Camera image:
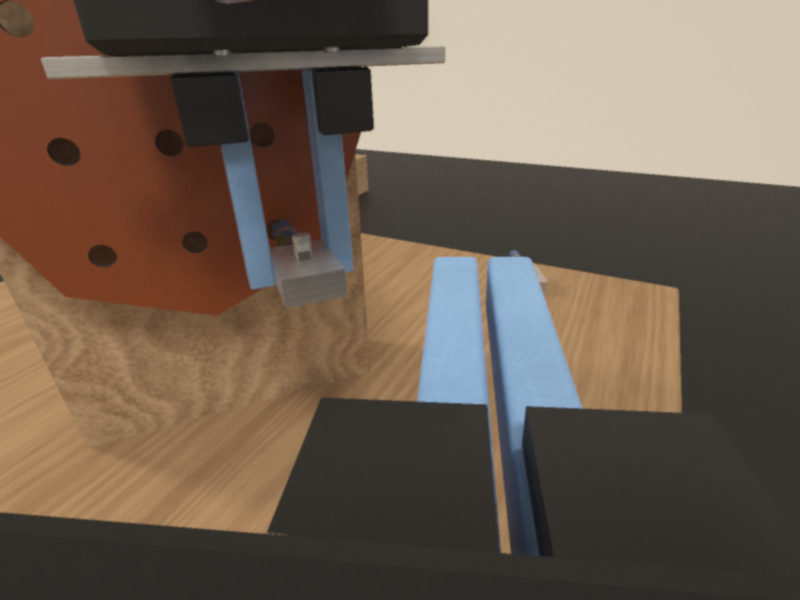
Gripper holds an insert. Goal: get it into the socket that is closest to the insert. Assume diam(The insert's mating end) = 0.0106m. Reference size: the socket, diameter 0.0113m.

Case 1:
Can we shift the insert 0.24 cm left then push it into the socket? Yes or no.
Yes. It's already straight, so go ahead.

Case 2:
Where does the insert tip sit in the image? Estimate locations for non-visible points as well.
(282, 230)

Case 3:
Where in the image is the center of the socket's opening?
(277, 229)

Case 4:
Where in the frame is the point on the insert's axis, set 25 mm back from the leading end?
(291, 245)

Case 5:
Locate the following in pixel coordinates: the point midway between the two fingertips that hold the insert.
(301, 274)

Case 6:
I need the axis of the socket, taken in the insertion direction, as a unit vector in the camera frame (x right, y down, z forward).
[-0.38, -0.45, 0.81]

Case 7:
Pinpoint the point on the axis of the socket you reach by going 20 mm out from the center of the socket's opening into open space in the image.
(283, 243)

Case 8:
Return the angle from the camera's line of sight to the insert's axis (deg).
19 degrees

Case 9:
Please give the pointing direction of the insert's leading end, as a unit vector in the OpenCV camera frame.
[-0.38, -0.42, 0.83]

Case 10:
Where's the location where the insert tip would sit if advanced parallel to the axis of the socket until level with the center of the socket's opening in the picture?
(281, 228)
